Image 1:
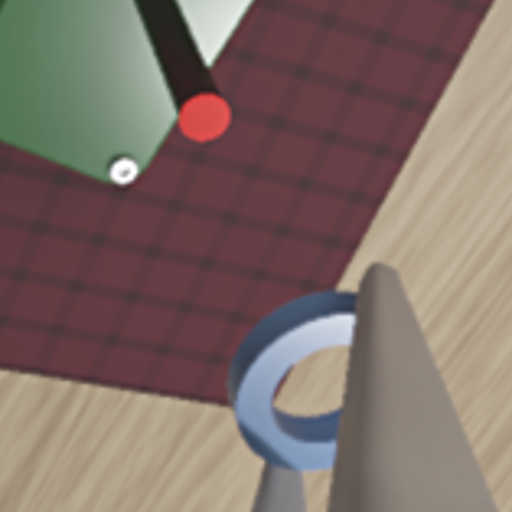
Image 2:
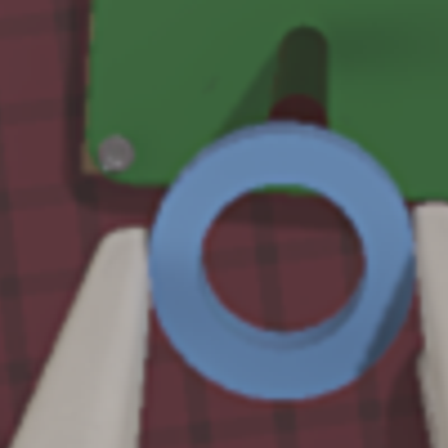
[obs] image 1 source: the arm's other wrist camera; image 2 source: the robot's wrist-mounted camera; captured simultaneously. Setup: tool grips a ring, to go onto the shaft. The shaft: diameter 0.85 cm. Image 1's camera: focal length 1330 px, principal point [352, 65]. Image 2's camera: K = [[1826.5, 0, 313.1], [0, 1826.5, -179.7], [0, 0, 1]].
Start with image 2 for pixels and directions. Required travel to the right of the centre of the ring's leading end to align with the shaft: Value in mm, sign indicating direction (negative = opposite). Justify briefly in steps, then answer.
Leading end at [283, 251], shaft at [297, 125]
Gap along the axis ≈ 67.8 mm
Pushed straight on, it lands at [296, 113]
Its miss has a component of 1.9 px to the left
Scale that way ≈ 7.51 px/mm
Offset = 1.9 / 7.51 = 0.3 mm
=> 0.3
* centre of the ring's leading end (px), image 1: [319, 368]
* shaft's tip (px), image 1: [204, 117]
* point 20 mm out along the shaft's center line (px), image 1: [229, 177]
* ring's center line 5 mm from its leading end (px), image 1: [330, 393]
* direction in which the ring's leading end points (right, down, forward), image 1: [-0.29, -0.45, 0.85]
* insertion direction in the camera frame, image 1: [-0.30, -0.44, 0.85]
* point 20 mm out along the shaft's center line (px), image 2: [295, 158]
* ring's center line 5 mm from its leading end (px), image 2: [282, 265]
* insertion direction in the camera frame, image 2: [0.01, -0.04, 1.00]
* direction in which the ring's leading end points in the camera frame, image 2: [0.01, -0.04, 1.00]
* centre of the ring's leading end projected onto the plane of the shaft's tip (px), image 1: [212, 119]
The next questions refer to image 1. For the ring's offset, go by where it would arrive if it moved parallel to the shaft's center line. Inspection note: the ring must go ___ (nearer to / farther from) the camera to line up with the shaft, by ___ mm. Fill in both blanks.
Nearer to, 1.0 mm
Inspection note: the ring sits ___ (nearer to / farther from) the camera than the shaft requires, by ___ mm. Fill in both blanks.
Farther from, 1.0 mm
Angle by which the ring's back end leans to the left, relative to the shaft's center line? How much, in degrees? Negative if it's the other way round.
0
